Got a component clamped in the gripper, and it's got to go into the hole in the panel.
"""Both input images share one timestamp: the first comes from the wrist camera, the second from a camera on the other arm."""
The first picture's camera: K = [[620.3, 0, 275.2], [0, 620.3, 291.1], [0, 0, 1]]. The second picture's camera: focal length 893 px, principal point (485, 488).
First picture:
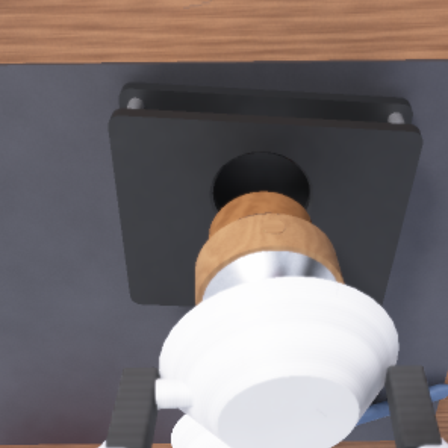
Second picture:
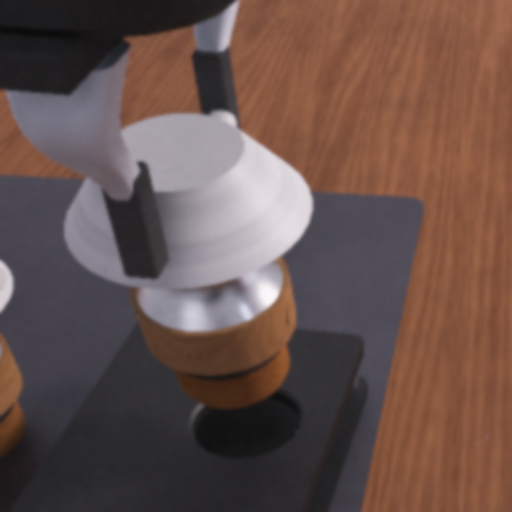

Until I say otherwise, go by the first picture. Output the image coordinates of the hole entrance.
(261, 197)
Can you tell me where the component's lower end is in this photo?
(260, 233)
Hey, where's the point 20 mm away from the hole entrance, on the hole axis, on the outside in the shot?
(261, 235)
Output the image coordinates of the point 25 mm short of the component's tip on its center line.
(269, 288)
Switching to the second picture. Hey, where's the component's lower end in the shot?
(234, 370)
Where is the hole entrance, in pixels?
(246, 419)
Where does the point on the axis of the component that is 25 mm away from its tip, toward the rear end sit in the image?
(215, 302)
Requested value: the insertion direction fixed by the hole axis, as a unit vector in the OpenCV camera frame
[-0.03, 0.69, 0.72]
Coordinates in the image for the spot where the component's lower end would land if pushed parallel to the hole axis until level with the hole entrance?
(245, 419)
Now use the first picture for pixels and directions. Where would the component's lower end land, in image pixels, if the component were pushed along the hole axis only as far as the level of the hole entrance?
(261, 197)
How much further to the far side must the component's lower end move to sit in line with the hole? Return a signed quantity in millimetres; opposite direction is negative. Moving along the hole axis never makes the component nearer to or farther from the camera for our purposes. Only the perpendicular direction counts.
0
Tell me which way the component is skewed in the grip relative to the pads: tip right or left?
left
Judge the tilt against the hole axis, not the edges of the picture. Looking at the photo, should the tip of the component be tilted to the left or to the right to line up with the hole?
To the right.
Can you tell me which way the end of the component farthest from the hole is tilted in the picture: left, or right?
Right
